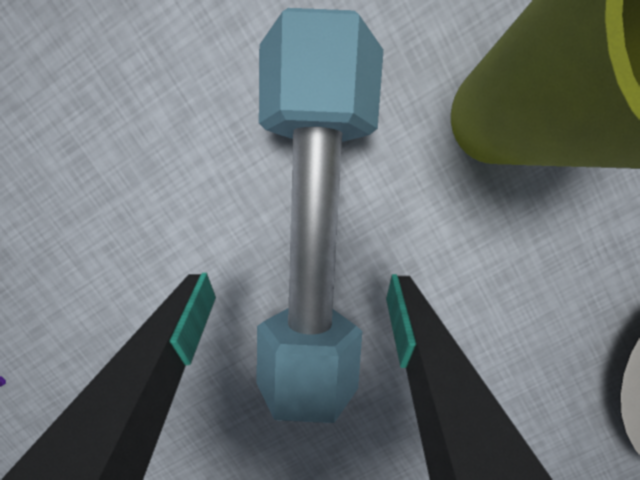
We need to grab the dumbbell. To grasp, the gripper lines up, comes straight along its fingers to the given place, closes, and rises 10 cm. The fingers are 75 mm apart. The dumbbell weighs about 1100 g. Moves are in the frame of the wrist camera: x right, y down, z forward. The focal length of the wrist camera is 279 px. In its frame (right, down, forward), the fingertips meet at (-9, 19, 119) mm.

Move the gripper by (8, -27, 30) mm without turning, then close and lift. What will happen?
It's held firmly, and lifts cleanly.

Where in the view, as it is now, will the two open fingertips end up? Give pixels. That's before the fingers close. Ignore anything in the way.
(248, 224) and (389, 225)

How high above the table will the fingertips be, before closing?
21 mm

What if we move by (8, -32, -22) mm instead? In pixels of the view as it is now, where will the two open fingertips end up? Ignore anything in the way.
(209, 202) and (425, 203)

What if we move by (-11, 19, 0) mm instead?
(185, 328) and (361, 330)

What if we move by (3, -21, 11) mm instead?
(228, 237) and (389, 238)
